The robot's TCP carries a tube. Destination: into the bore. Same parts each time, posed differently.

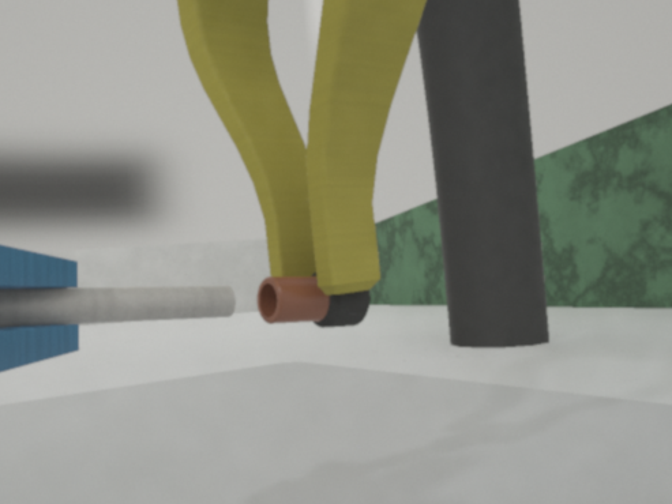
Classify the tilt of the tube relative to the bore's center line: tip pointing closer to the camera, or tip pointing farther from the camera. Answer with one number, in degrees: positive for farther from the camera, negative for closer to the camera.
0
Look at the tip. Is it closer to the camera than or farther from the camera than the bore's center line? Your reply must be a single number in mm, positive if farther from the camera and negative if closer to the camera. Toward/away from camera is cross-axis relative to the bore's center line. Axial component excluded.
0.0
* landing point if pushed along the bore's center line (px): [267, 300]
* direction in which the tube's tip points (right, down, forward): [0.86, -0.01, 0.51]

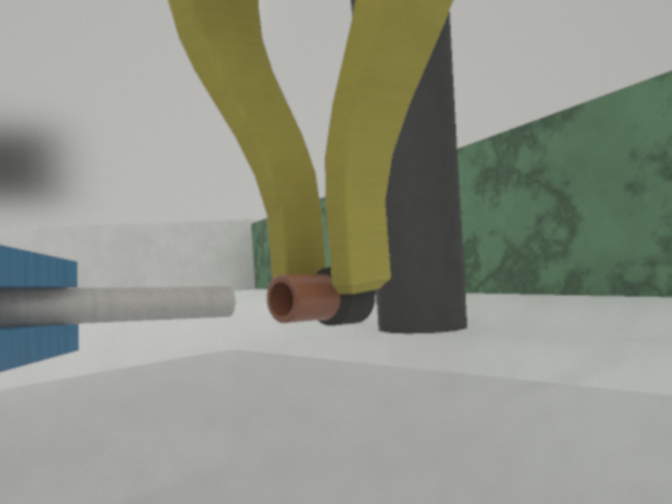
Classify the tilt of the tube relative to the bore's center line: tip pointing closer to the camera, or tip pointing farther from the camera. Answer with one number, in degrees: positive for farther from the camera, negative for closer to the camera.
-10
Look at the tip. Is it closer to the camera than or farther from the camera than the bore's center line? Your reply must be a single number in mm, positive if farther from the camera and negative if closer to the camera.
5.9
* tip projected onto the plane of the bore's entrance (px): [262, 299]
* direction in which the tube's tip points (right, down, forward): [0.86, -0.01, 0.51]

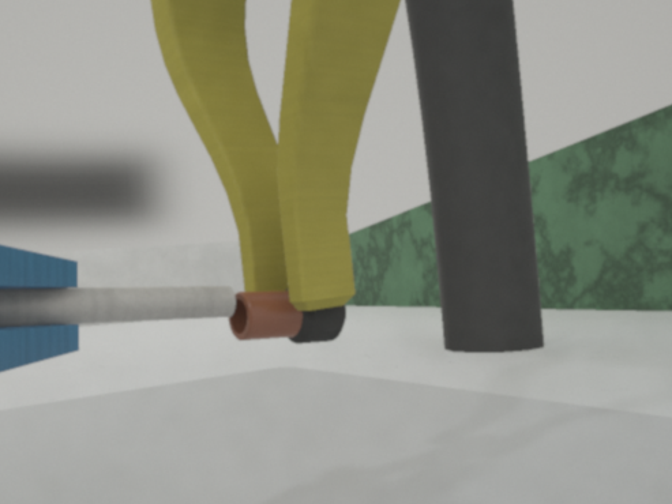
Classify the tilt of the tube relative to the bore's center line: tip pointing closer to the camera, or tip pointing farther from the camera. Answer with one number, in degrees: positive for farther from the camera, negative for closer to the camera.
0
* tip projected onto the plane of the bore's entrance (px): [238, 301]
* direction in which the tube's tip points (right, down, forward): [0.86, -0.01, 0.51]

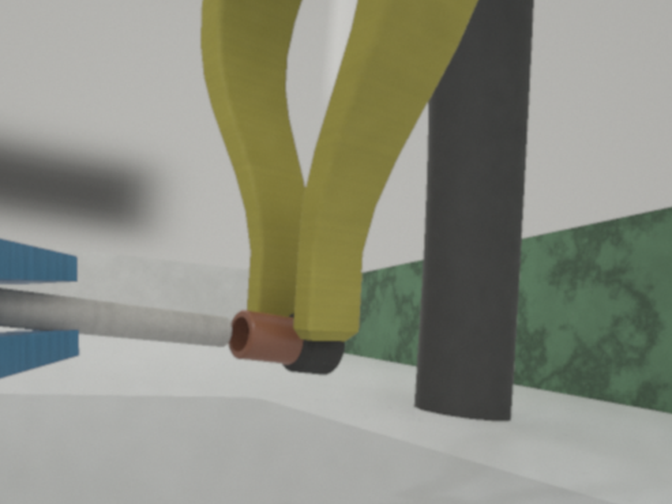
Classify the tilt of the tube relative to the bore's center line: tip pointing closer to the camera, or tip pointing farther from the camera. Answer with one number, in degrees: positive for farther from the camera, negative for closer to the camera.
1
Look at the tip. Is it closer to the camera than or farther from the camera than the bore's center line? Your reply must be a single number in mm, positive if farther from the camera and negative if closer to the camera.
3.5
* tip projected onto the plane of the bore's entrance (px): [230, 332]
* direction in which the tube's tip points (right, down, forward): [0.82, 0.14, 0.55]

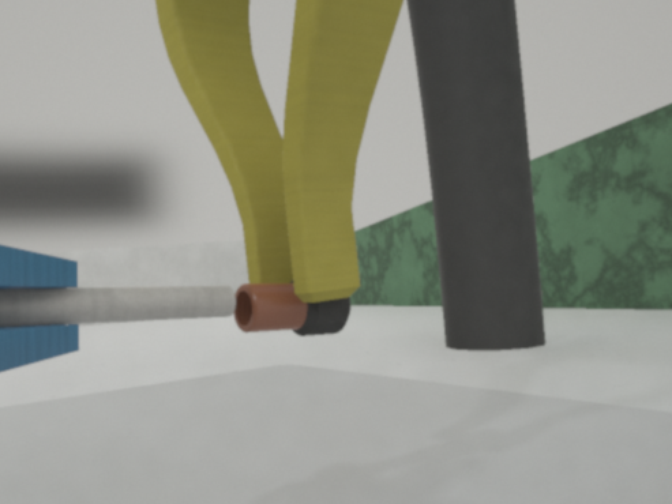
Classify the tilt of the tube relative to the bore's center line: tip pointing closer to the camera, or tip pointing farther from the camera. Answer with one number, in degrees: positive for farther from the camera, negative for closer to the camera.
0
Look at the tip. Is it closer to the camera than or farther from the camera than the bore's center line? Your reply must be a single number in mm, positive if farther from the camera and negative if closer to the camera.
0.7
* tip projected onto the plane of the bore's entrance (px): [241, 300]
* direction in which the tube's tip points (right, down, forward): [0.86, -0.02, 0.51]

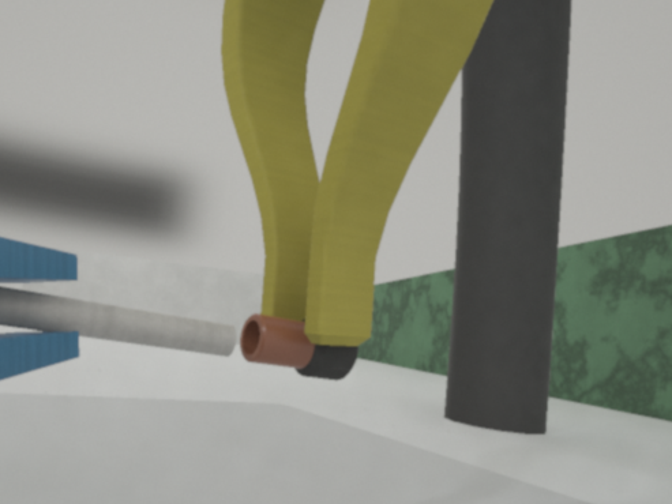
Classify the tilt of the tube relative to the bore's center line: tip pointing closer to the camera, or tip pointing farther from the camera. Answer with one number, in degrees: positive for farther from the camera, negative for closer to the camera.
-2
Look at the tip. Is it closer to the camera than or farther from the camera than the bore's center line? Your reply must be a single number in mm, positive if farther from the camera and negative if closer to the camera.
0.0
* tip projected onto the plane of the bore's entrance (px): [249, 343]
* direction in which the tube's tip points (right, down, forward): [0.87, 0.18, 0.45]

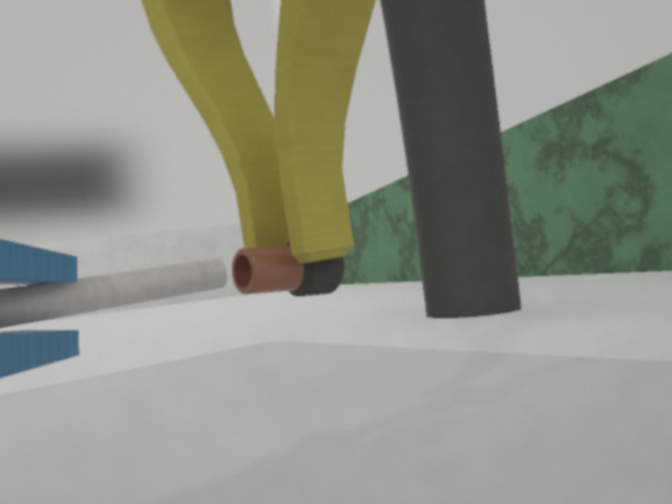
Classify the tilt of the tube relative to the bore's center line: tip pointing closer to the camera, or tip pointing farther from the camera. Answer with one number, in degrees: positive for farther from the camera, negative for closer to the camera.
4
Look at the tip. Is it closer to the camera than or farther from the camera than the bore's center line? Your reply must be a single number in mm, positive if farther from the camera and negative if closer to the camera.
1.4
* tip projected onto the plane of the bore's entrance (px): [239, 272]
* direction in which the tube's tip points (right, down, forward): [0.79, -0.15, 0.59]

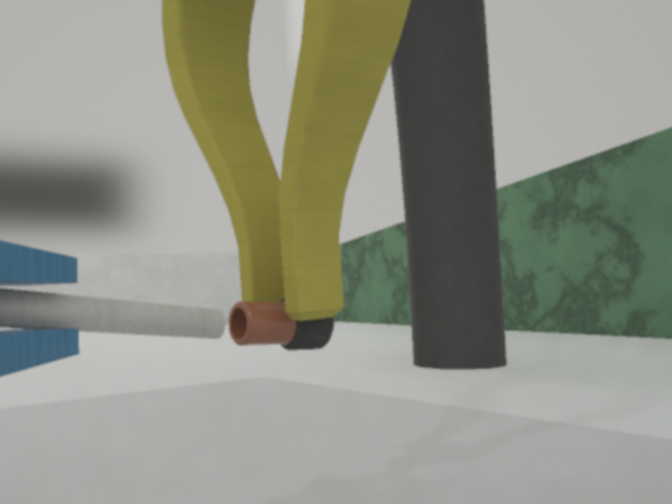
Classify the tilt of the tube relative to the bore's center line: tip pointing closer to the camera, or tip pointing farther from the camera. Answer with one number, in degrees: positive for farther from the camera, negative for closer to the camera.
5
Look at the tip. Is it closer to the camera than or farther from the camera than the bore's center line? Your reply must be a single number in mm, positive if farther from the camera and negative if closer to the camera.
-4.4
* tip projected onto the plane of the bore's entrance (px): [249, 323]
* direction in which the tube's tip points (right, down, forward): [0.78, 0.10, 0.62]
